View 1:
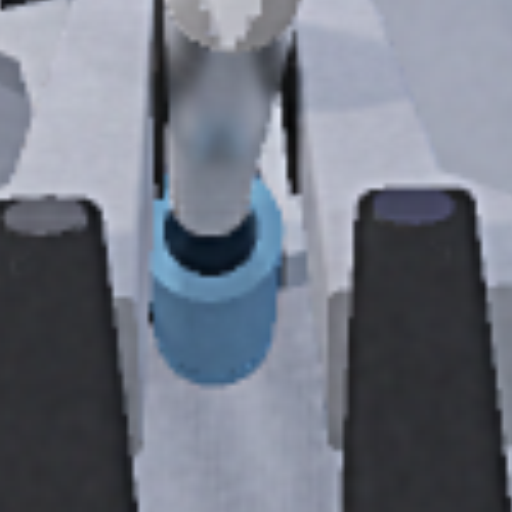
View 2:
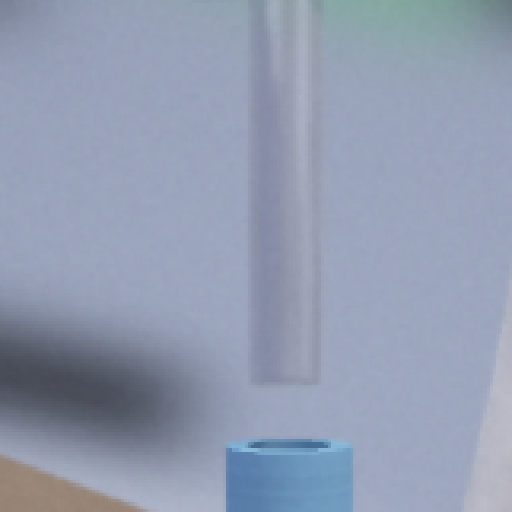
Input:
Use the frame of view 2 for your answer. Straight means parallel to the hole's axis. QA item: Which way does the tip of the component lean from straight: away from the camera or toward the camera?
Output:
The tip leans 8° toward the camera.
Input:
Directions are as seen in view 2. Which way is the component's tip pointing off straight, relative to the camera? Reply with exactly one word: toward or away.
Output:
toward
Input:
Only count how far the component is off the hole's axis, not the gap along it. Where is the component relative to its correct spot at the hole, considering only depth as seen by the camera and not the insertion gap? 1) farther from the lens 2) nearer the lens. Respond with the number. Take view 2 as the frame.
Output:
2
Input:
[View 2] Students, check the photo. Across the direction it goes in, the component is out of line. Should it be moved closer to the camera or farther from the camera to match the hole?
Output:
Farther
